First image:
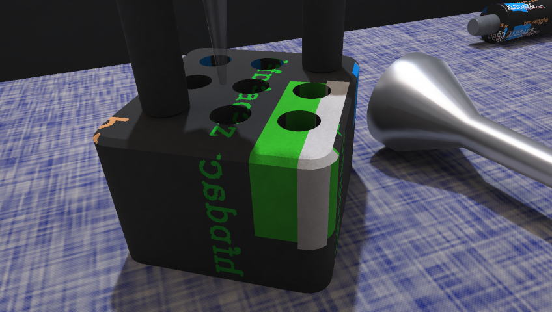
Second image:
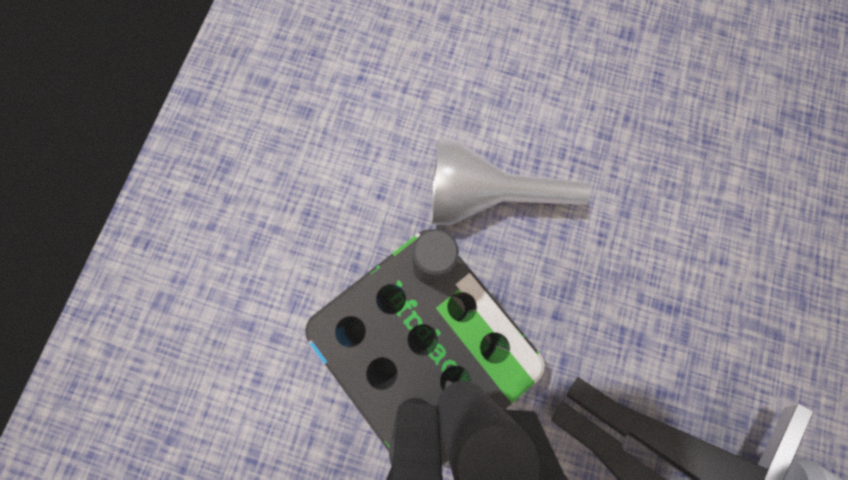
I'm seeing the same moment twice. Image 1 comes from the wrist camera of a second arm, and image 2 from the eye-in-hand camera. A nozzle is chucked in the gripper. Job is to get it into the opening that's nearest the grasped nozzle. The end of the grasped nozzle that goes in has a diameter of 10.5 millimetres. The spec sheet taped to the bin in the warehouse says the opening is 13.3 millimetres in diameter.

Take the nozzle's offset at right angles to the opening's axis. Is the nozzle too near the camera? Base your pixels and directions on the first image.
No
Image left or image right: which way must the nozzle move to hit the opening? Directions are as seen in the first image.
Image right
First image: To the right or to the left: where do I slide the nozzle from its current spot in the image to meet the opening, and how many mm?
To the right, 1 mm
